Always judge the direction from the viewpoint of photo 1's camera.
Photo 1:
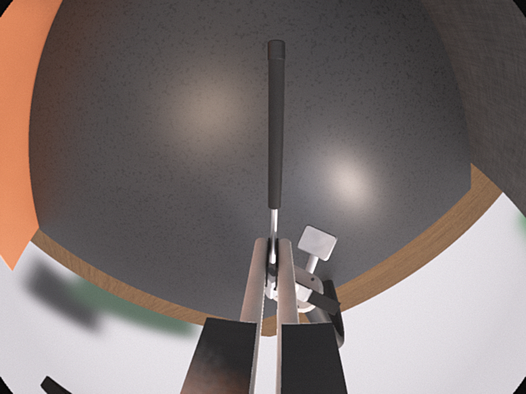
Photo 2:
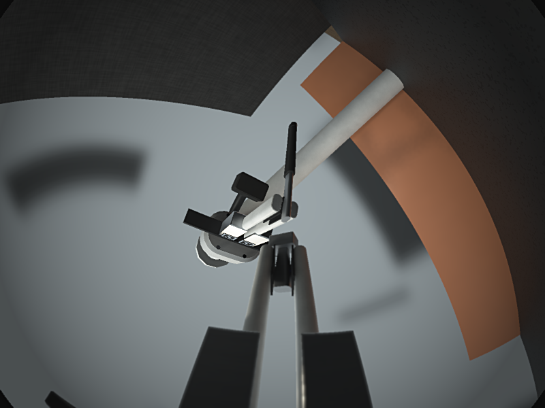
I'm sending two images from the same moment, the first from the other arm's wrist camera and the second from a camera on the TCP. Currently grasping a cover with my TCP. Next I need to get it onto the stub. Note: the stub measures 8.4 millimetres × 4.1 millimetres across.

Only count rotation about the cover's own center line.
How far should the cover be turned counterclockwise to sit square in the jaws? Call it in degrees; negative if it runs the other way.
21
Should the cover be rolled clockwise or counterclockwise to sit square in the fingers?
counterclockwise
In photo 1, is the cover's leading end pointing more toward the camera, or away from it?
toward
